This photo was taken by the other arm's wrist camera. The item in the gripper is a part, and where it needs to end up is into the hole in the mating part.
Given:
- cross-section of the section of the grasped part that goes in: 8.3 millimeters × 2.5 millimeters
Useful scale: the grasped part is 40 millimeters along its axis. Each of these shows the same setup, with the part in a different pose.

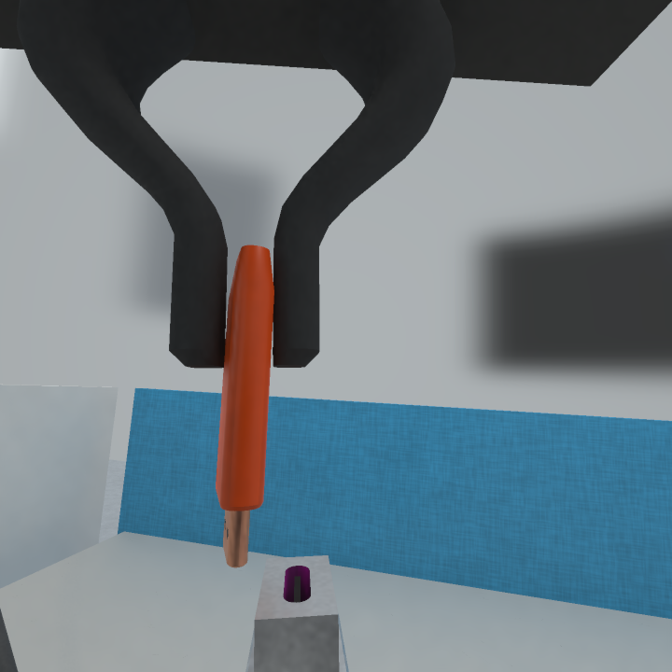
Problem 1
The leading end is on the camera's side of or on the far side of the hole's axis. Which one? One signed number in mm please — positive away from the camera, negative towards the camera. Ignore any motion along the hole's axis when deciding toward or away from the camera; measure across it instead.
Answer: +5.6
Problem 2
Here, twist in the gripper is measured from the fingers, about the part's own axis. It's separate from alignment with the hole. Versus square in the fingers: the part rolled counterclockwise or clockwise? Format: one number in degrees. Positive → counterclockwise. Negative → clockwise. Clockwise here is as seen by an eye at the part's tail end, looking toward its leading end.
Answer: +15
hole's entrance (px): (297,582)

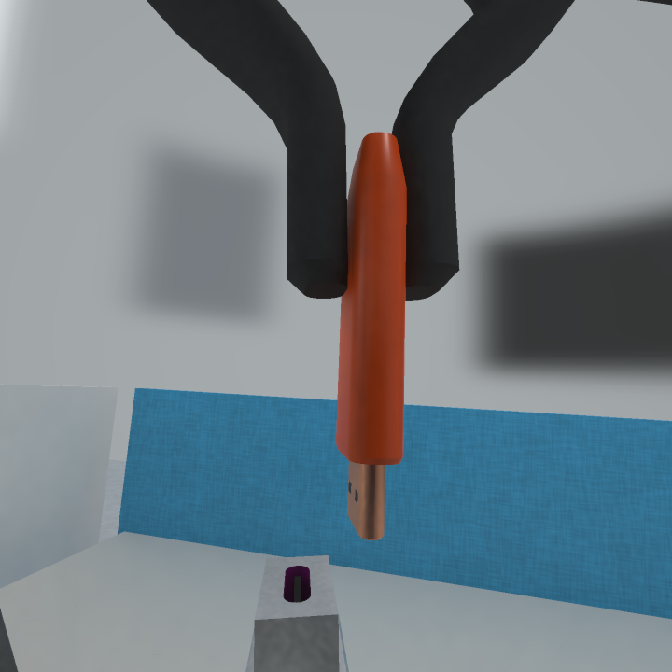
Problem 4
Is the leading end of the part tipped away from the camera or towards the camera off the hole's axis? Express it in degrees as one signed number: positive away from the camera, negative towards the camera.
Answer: 0
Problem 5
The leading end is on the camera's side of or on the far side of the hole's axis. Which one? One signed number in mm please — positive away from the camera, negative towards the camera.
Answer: -8.0
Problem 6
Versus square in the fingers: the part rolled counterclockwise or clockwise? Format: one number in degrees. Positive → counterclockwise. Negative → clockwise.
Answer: 0
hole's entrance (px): (297,582)

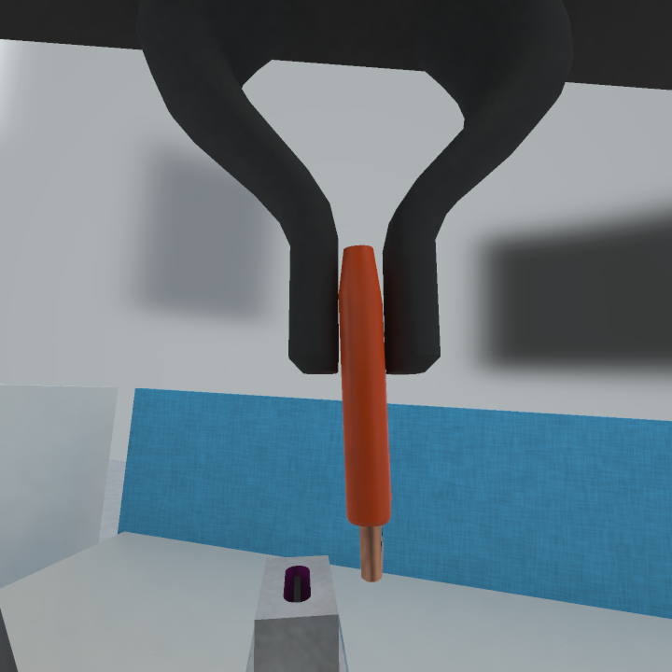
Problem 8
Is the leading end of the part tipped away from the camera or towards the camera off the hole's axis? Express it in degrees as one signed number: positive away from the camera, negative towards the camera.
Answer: +3
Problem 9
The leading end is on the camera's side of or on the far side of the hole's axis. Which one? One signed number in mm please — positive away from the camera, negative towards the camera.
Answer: +3.2
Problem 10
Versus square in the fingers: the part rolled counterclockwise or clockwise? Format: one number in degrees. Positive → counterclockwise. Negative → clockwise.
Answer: -14
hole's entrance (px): (297,582)

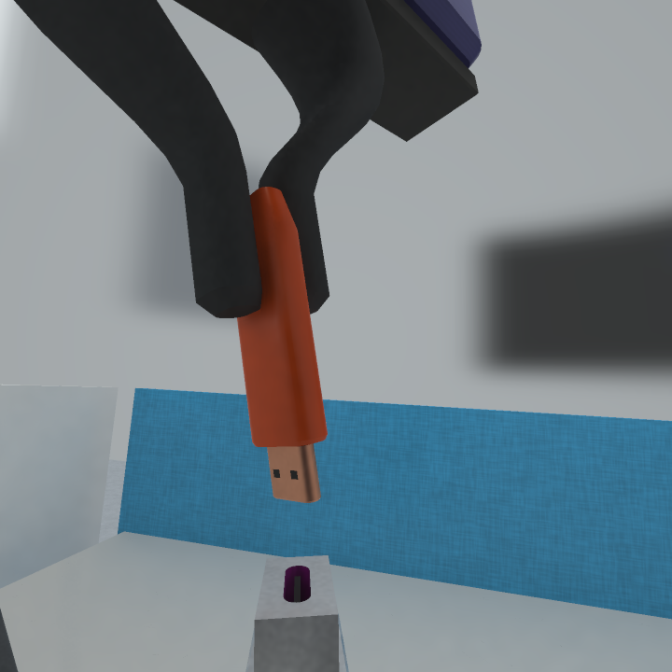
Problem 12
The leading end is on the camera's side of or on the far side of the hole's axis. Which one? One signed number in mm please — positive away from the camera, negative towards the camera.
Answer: +2.4
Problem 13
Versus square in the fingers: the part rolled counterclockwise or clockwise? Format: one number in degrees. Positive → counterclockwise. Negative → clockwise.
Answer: 0
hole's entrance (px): (297,582)

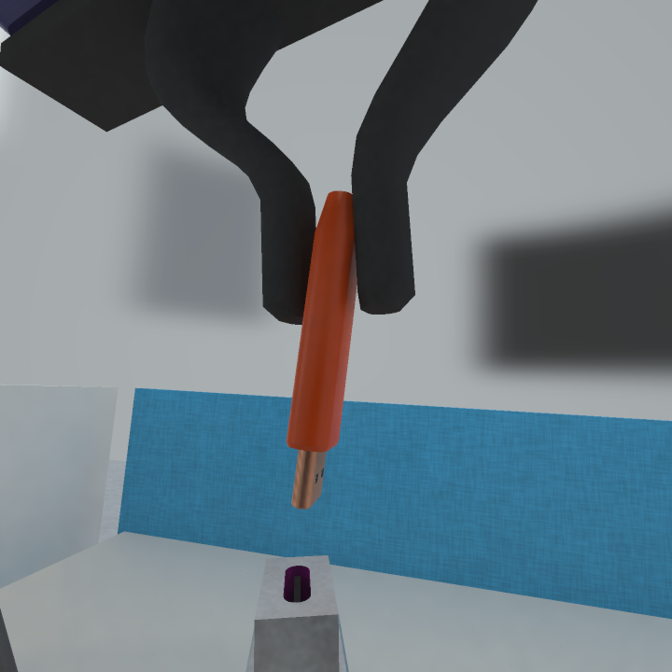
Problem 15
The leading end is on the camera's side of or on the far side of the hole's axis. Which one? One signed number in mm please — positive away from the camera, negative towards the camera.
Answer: +2.6
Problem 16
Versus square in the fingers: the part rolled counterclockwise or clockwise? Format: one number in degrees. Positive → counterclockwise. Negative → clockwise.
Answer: +16
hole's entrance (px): (297,582)

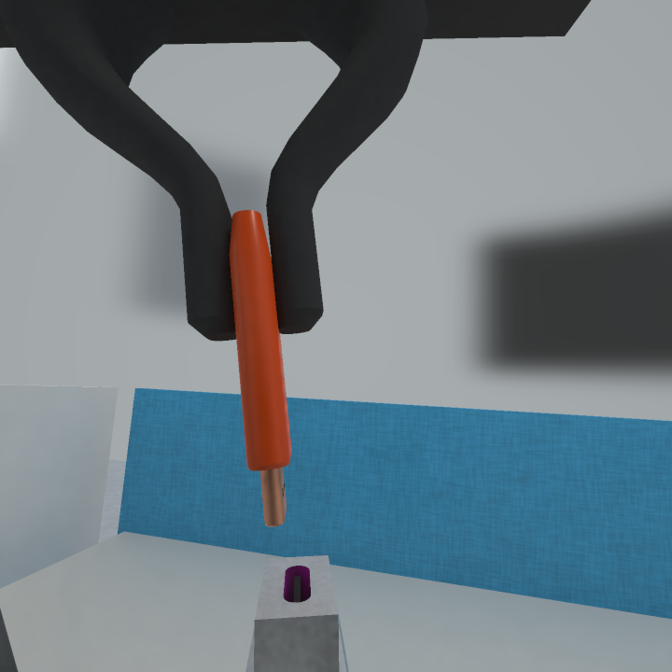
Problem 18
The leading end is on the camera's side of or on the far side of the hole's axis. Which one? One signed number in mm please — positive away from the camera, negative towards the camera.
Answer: +4.2
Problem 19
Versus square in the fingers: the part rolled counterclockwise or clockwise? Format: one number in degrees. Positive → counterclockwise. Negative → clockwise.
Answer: 0
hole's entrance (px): (297,582)

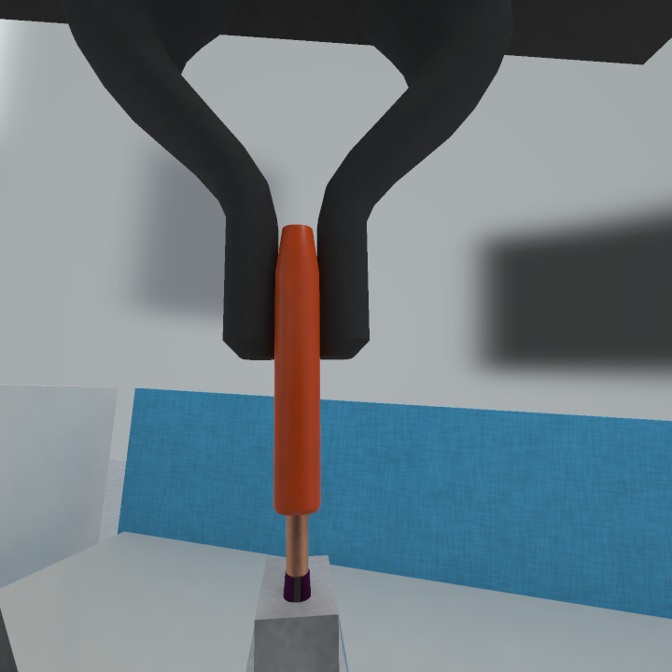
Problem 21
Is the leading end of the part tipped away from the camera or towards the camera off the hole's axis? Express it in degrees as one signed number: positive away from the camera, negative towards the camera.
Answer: 0
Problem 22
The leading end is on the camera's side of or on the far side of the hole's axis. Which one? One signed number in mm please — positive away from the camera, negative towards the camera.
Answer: 0.0
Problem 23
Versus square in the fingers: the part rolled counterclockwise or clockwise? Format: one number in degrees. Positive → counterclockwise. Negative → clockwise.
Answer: 0
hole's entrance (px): (297,582)

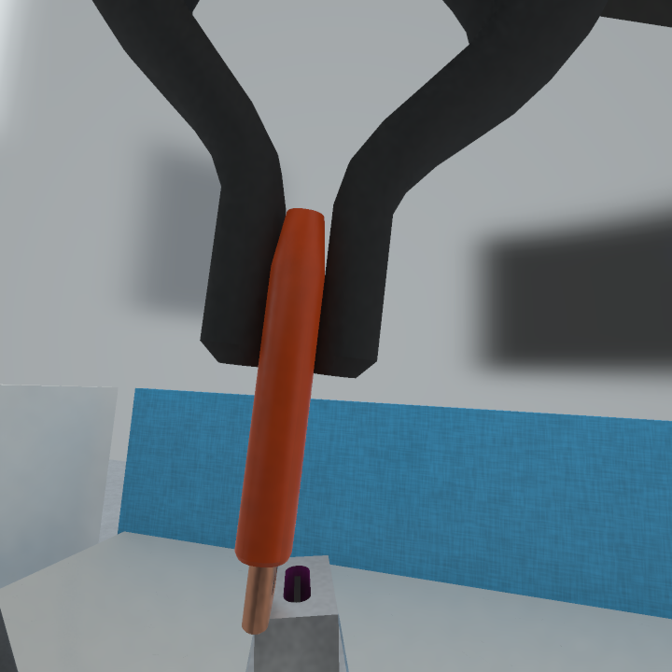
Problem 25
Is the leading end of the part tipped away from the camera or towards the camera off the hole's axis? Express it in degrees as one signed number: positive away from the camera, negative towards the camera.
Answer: +5
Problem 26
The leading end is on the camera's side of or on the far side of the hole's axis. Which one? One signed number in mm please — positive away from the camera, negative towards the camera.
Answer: -5.8
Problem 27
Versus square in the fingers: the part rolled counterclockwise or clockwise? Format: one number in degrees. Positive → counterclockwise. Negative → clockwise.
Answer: 0
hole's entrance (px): (297,582)
